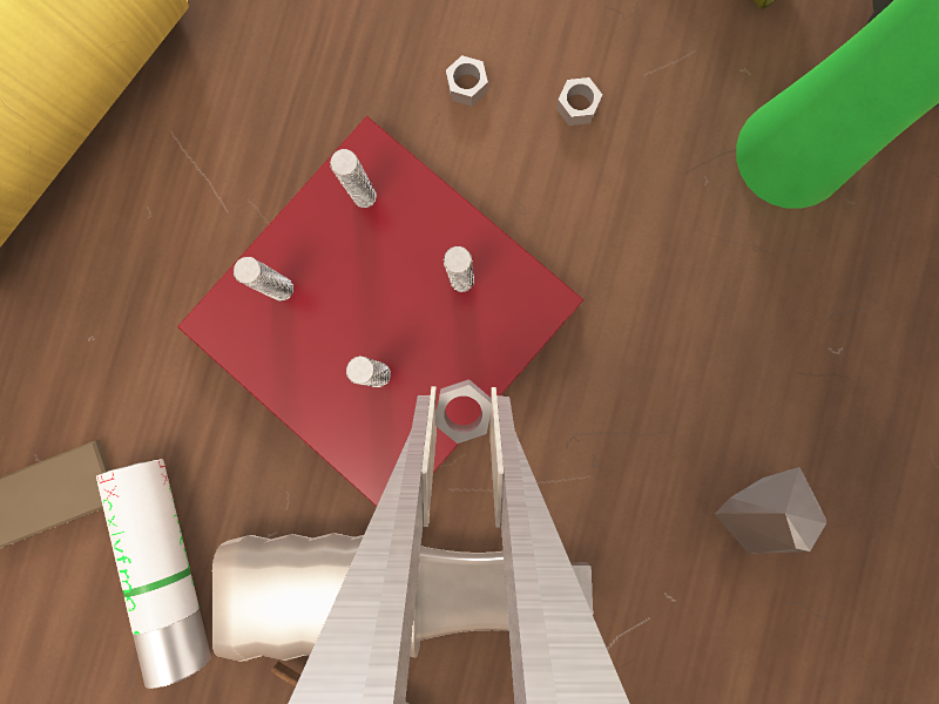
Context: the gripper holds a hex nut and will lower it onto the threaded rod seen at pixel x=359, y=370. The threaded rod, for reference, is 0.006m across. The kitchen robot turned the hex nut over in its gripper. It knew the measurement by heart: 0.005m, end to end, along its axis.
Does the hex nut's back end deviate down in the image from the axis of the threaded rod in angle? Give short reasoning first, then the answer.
Leading end at (463, 407)
10 mm back along its center line: (463, 421)
If it were straight, that would be at (460, 408)
The difference has a component of 13.9 px down in the image
At about 5.88 px/mm, that's 13.9 / 5.88 = 2.4 mm
Its back end leans asin(2.4 / 10) = 14° that way, so its leading end points up in the image
Final answer: yes

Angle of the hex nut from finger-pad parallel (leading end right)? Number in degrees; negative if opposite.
0

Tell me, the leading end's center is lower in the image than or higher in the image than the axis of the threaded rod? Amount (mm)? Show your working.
Leading end at (463, 407), threaded rod at (359, 370)
Gap along the axis ≈ 10.0 mm
Pushed straight on, it lands at (465, 406)
Its miss has a component of 36.8 px down in the image
Scale that way ≈ 4.87 px/mm
Offset = 36.8 / 4.87 = 7.6 mm
Final answer: lower, 7.6 mm

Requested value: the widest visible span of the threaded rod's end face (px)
28 px

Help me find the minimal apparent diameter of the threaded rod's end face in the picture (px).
27 px

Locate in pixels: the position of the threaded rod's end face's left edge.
(345, 370)

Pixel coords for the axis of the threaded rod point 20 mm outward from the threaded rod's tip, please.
(334, 364)

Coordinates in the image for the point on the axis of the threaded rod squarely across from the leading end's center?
(348, 367)
